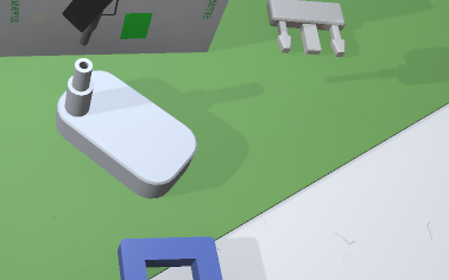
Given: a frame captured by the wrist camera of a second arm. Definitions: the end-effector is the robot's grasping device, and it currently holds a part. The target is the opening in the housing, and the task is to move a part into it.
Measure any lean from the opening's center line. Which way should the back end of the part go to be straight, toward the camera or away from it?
Away from the camera, by 8°.
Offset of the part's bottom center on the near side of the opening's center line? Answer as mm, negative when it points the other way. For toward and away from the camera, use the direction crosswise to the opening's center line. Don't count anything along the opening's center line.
4
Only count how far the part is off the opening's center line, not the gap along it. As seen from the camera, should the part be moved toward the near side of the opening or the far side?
far
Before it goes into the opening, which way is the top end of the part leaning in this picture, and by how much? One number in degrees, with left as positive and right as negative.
-6°
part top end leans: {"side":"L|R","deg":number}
{"side":"R","deg":6}
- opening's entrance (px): (83, 65)
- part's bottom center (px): (83, 42)
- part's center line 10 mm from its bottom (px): (88, 30)
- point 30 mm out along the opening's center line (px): (90, 21)
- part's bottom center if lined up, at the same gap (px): (88, 36)
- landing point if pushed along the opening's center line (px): (79, 71)
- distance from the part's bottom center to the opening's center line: 4 mm
